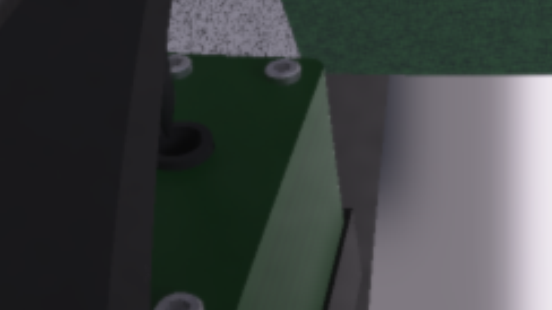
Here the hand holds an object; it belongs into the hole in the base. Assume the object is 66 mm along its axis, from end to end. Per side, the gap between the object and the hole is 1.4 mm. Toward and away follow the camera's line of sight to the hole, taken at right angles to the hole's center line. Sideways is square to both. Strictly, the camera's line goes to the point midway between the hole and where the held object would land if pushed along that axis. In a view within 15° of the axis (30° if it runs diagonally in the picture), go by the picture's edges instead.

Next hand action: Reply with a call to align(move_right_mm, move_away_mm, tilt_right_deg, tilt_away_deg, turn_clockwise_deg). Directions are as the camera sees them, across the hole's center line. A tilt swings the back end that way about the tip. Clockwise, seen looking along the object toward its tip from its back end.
align(0.9, 0.6, 0, 0, 0)
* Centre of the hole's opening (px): (177, 140)
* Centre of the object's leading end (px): (168, 136)
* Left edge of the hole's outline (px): (151, 145)
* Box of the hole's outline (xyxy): [151, 126, 202, 156]
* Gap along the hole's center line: 1 mm
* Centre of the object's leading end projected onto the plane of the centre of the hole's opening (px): (170, 144)
